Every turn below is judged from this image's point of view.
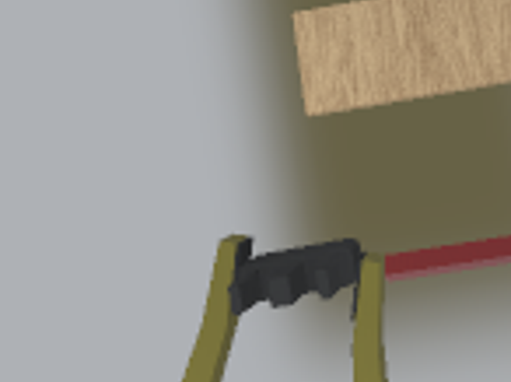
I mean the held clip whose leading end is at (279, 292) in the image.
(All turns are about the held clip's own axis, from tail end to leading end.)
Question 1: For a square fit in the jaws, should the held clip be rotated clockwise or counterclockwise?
clockwise
